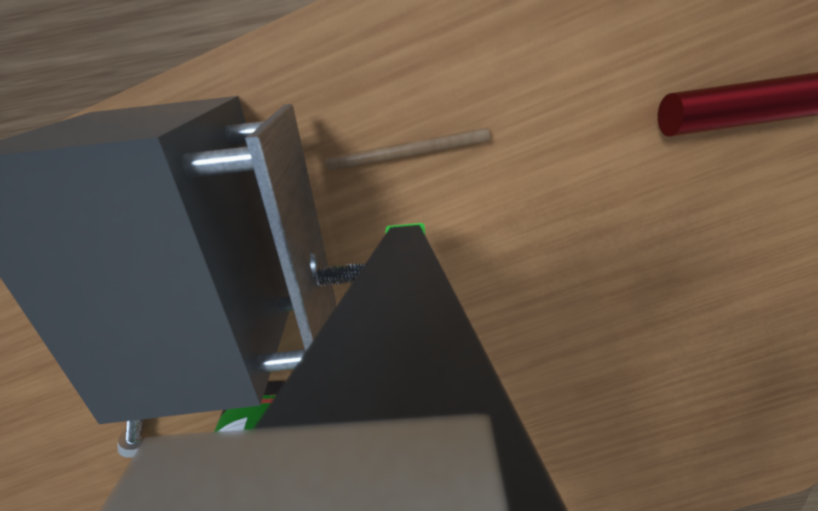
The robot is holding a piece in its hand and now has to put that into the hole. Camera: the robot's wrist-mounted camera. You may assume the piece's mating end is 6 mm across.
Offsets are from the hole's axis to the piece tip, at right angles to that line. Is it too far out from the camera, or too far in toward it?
Too far out from the camera, 2.1 mm.
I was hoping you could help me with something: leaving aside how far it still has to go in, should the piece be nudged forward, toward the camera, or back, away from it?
forward
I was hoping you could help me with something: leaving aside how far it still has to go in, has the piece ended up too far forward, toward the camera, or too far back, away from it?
back
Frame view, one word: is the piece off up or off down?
down
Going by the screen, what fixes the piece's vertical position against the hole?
Bring it higher
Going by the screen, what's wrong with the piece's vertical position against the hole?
It's low
